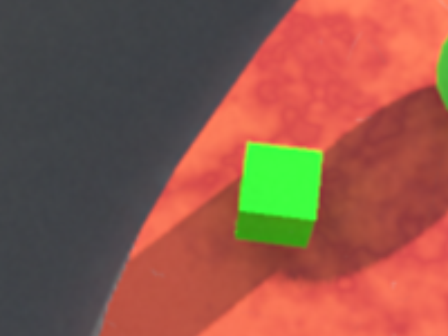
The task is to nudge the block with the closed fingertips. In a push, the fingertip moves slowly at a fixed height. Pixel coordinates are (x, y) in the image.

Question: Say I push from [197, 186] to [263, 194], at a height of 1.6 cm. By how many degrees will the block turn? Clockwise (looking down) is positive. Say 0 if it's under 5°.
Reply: 0
